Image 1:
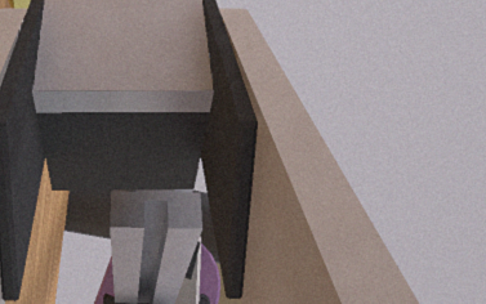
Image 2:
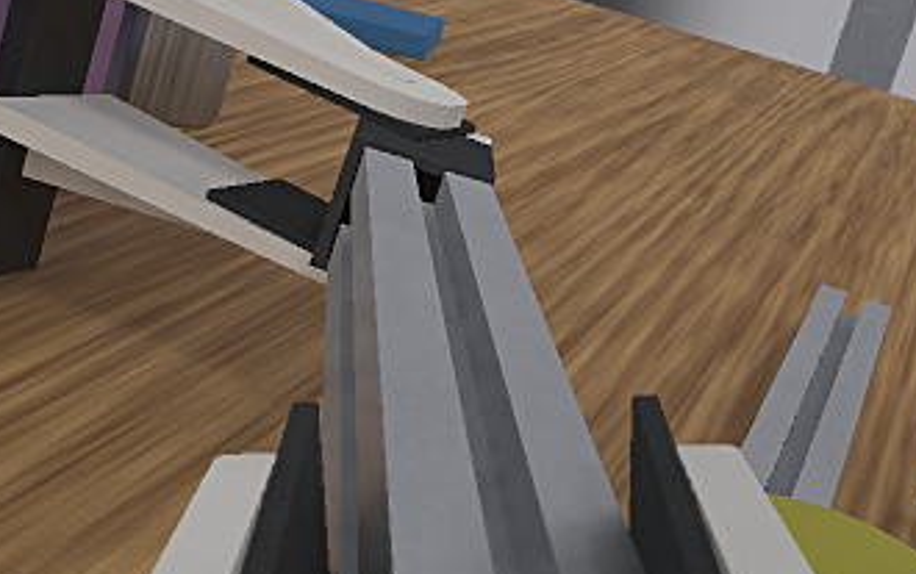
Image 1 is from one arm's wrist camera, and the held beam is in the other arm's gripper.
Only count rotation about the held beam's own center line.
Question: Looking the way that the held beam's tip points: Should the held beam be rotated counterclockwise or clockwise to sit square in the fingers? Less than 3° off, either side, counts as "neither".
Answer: counterclockwise
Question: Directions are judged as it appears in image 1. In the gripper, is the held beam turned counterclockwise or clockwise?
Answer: counterclockwise
